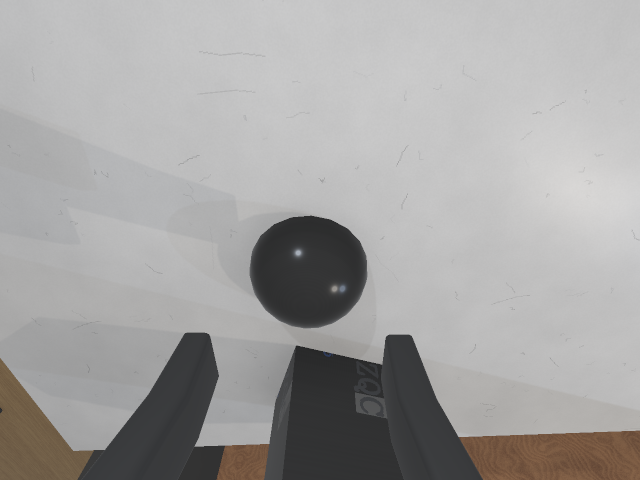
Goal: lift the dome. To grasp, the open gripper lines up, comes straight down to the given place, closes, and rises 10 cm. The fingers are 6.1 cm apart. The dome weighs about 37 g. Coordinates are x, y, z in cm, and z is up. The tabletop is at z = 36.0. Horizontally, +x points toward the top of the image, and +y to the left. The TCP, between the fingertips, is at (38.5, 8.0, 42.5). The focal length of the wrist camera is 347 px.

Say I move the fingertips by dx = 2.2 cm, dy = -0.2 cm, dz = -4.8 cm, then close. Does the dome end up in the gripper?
No
